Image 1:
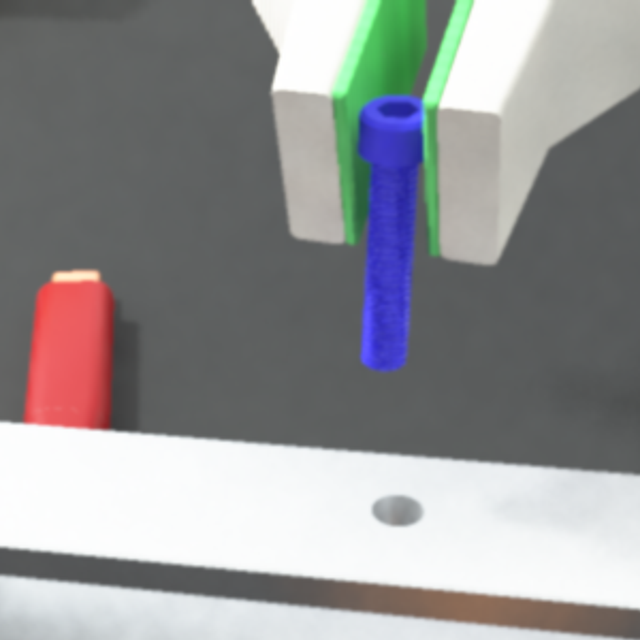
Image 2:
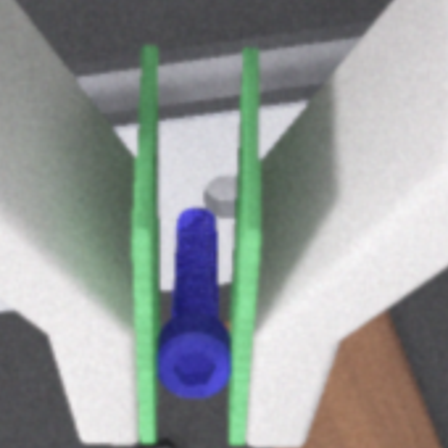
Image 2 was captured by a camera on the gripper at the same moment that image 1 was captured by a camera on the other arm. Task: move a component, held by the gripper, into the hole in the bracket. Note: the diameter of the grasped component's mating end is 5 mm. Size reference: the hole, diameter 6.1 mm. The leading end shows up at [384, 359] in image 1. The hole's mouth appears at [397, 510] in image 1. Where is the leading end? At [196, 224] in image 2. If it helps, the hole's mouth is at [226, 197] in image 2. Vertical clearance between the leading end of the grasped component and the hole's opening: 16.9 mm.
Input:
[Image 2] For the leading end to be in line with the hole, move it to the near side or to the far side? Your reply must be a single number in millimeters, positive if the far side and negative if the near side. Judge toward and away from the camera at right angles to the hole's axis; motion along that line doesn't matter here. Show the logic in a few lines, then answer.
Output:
Image 2: leading end at [196, 224], hole at [226, 197]
Image 1: leading end at [384, 359], hole at [397, 510]
Let g be the gap along the axis, d the offset away from image 2's camera, and s the offset to the right in image 2
s ≈ -3.6 mm
In image 2 it looks 3.0 mm out along the axis: 0.45 g + 0.89 d + 0.02 s = 3.0
In image 1 it looks 16.8 mm out along the axis: 0.79 g - 0.61 d - 0.11 s = 16.8
Solving: g = 16.9 mm, d = -5.1 mm
Answer: 5.1
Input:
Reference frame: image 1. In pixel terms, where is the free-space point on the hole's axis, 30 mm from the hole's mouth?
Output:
[412, 284]
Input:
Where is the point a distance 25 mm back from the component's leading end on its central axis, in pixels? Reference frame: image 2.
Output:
[194, 342]
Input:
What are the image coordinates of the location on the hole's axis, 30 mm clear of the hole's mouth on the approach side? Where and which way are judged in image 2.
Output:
[228, 323]
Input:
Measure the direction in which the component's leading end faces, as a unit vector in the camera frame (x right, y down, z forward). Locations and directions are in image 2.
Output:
[0.01, -0.64, 0.77]
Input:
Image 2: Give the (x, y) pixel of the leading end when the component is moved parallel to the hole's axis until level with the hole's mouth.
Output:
[198, 159]
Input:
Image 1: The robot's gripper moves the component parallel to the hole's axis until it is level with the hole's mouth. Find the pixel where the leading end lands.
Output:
[377, 479]
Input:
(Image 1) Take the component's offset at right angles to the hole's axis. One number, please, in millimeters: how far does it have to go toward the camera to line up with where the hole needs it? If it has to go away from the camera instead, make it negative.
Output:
+5.7 mm
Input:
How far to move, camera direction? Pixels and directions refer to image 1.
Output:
5.7 mm toward the camera.
